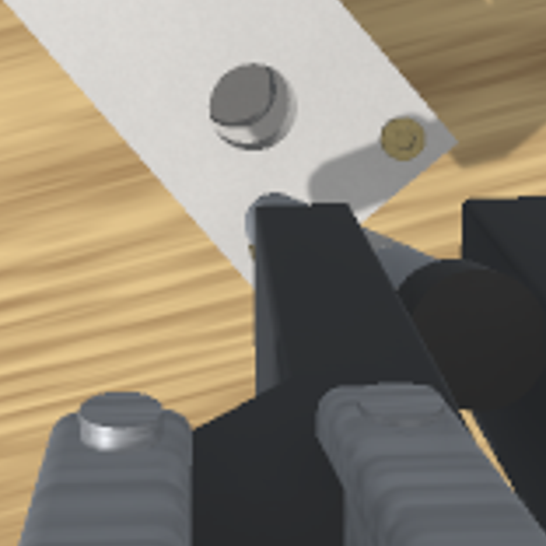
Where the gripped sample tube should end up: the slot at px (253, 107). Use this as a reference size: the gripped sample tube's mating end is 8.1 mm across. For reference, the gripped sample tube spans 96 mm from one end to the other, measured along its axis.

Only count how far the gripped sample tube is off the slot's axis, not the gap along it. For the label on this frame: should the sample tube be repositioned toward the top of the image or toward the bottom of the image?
Top
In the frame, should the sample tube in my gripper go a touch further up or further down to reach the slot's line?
up
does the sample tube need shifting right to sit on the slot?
no
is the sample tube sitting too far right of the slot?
yes
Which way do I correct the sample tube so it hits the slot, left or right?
left
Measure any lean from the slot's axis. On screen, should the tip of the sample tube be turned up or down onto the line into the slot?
up
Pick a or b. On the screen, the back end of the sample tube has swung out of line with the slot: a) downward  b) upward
b
